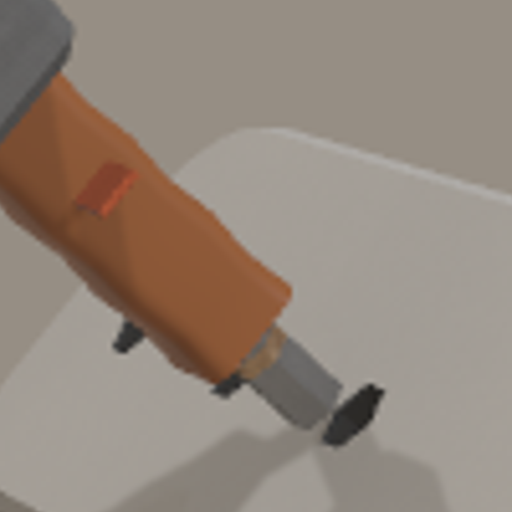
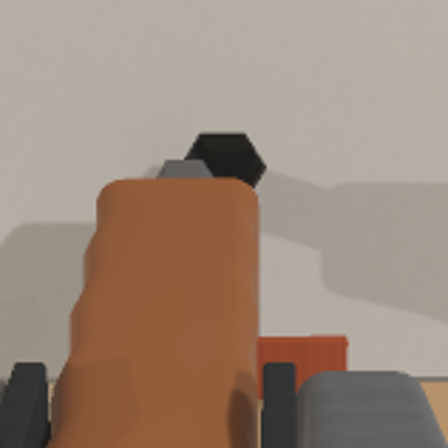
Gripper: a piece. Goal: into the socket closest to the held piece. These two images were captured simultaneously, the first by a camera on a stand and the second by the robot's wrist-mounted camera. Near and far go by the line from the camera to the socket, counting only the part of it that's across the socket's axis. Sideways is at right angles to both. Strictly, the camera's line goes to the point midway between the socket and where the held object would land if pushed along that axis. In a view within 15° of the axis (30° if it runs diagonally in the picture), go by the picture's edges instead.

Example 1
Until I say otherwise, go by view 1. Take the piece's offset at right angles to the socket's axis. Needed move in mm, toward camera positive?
2.3 mm
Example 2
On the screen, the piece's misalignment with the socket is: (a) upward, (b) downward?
(b) downward
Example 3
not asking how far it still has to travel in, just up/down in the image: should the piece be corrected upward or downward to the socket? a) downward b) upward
b
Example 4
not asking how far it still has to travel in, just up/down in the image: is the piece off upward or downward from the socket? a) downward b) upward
a
